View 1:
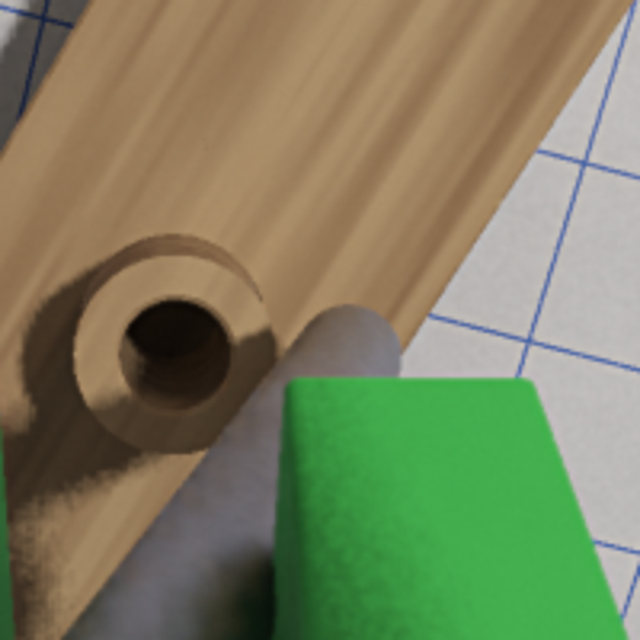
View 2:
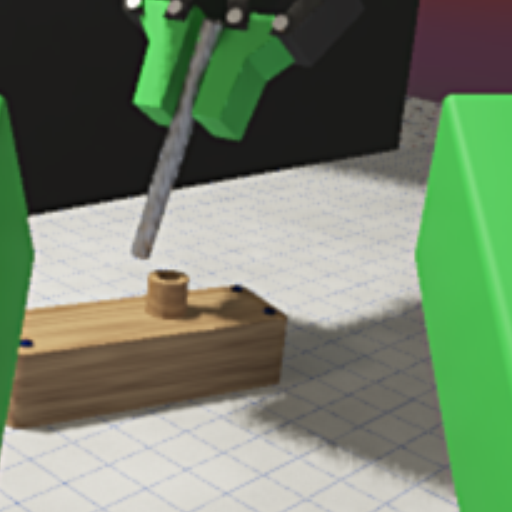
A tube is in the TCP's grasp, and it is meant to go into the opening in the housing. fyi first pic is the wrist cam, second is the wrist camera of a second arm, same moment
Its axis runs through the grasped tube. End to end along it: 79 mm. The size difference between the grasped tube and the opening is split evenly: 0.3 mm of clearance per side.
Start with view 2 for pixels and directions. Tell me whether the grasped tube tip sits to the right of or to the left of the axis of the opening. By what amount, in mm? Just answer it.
Left, 9.8 mm
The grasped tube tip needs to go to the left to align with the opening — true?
No
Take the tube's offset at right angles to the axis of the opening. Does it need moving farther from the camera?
No.
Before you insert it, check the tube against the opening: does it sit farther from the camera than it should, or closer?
Farther
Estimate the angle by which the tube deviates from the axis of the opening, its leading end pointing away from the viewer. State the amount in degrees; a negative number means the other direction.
+5
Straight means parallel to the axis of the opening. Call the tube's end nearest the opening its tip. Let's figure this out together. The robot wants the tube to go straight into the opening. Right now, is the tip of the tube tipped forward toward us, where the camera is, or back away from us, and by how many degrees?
Back away from us, 5 degrees.
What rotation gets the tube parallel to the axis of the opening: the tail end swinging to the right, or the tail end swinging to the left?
Left
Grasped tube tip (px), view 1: (348, 357)
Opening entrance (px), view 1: (175, 356)
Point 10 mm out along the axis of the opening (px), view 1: (177, 384)
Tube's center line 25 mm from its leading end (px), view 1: (286, 456)
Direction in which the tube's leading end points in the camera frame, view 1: [0.23, -0.29, 0.93]
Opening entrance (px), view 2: (168, 276)
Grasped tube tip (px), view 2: (140, 254)
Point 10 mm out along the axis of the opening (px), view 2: (171, 246)
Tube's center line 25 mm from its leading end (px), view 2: (162, 184)
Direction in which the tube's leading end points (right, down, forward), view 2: [-0.31, 0.90, 0.31]
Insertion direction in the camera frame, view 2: [-0.10, 0.96, 0.25]
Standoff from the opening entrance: 4.9 mm
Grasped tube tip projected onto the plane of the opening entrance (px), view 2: (138, 268)
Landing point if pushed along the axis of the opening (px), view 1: (341, 344)
